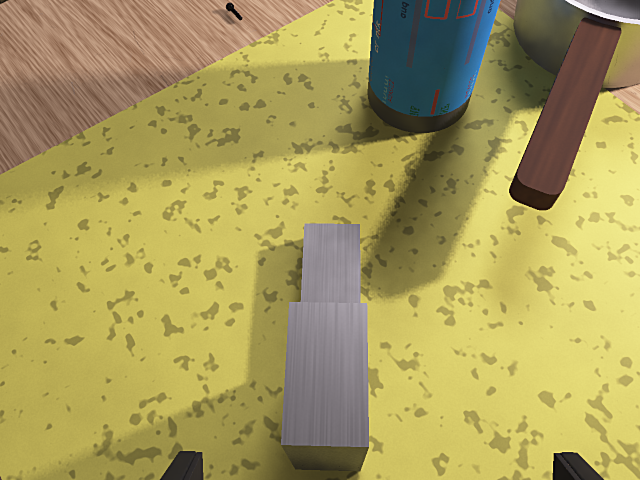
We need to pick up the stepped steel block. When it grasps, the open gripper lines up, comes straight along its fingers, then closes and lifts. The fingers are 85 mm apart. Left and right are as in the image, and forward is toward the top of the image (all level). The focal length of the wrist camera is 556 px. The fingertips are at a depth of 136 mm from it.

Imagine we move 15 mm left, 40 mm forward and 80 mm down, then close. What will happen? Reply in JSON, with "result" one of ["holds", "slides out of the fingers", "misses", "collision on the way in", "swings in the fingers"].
{"result": "holds"}
